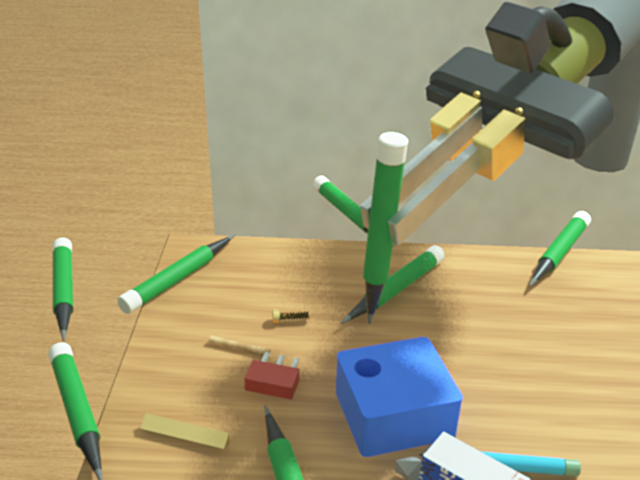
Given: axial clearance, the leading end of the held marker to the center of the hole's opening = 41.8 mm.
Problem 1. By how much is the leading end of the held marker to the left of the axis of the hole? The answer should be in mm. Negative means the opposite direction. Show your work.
Leading end at (369, 323), hole at (367, 367)
Gap along the axis ≈ 41.8 mm
Pushed straight in, it lands at (366, 368)
Its miss has a component of 1.4 px to the left
Scale that way ≈ 1.41 px/mm
Offset = 1.4 / 1.41 = 1.0 mm
Final answer: 1.0

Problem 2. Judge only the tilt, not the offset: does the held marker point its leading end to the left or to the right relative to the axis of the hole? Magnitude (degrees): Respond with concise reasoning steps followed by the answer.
Leading end at (369, 323)
50 mm back along its center line: (377, 264)
If it were straight, that would be at (373, 263)
The difference has a component of 3.5 px to the right
At about 1.56 px/mm, that's 3.5 / 1.56 = 2.2 mm
Its top leans asin(2.2 / 50) = 3° that way, so its leading end points to the left
Final answer: left, 3°

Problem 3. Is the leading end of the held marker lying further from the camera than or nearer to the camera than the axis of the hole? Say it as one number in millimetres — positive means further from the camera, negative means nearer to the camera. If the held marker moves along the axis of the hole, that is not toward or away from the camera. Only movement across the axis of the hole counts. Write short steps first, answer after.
Leading end at (369, 323), hole at (367, 367)
Gap along the axis ≈ 41.8 mm
Pushed straight in, it lands at (366, 368)
Its miss has a component of 1.1 px nearer to the camera
Scale that way ≈ 0.97 px/mm
Offset = 1.1 / 0.97 = 1.1 mm
Final answer: -1.1

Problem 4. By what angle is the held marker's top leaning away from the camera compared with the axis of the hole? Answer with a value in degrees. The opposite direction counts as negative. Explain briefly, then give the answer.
Leading end at (369, 323)
50 mm back along its center line: (377, 264)
If it were straight, that would be at (373, 263)
The difference has a component of 0.0 px further from the camera
At about 0.9 px/mm, that's 0.0 / 0.9 = 0.0 mm
Its top leans asin(0.0 / 50) = 0° that way
Final answer: 0

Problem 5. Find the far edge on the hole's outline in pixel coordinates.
(368, 358)

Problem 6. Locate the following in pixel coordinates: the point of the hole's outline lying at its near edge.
(367, 377)
